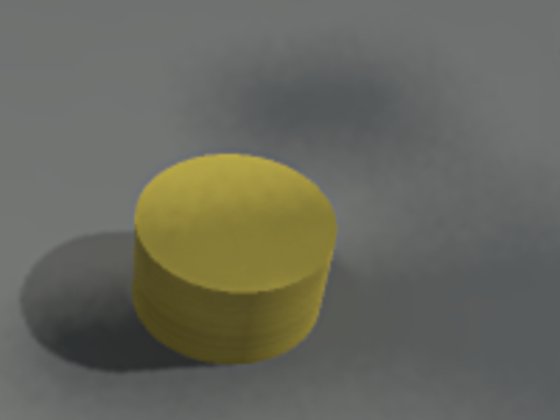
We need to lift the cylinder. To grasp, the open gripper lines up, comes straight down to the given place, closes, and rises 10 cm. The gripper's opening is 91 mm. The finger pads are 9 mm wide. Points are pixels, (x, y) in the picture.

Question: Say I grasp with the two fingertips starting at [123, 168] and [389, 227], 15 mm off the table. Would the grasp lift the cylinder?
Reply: No
